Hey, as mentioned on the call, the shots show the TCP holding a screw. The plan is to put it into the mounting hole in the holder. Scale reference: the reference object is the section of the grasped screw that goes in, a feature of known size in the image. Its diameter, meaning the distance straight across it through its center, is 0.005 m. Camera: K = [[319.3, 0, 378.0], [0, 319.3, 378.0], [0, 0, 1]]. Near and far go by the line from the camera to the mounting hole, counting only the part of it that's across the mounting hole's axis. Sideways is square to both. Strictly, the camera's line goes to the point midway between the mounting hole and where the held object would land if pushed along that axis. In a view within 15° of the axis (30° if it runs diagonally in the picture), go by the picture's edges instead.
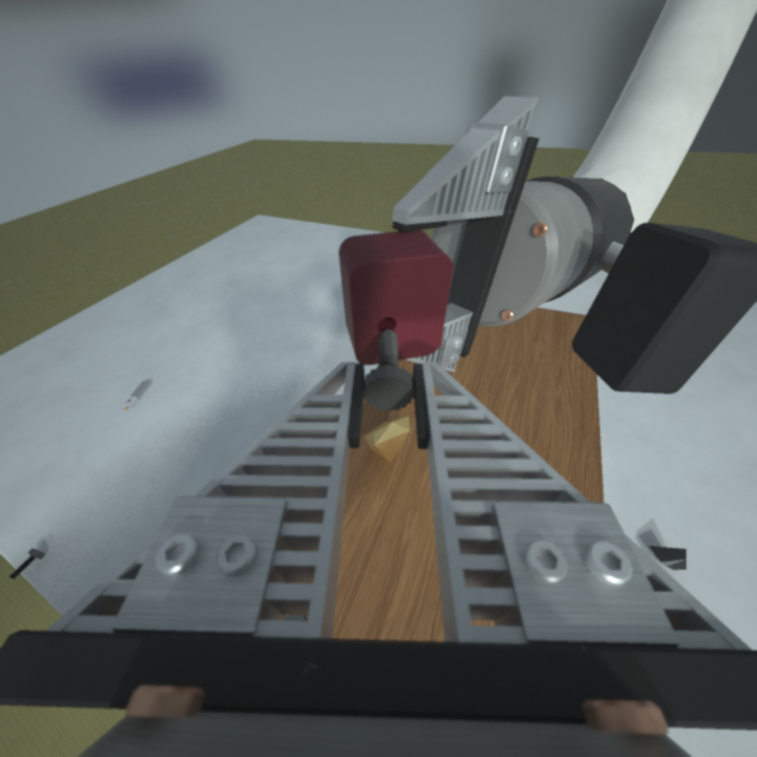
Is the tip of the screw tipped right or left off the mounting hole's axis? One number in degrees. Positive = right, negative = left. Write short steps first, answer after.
Tip at x=388, y=337
20 mm back along its center line: x=388, y=388
If it were straight, that would be at x=410, y=386
The difference has a component of 20.7 px left
At about 4.26 px/mm, that's 20.7 / 4.26 = 4.9 mm
Its rear end leans asin(4.9 / 20) = 14° that way, so its tip points right
So: 14

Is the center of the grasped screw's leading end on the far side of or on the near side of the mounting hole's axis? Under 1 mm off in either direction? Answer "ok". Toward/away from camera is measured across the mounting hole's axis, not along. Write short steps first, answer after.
Tip at x=388, y=337, mounting hole at x=387, y=325
Gap along the axis ≈ 3.3 mm
Pushed straight in, it lands at x=385, y=330
Its miss has a component of 3.8 px to the far side
Scale that way ≈ 2.8 px/mm
Offset = 3.8 / 2.8 = 1.4 mm
So: Far side

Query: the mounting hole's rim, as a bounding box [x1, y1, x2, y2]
[377, 317, 396, 333]

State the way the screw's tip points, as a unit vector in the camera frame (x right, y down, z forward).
[0.02, -0.70, 0.71]

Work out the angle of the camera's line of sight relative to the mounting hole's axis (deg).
37°
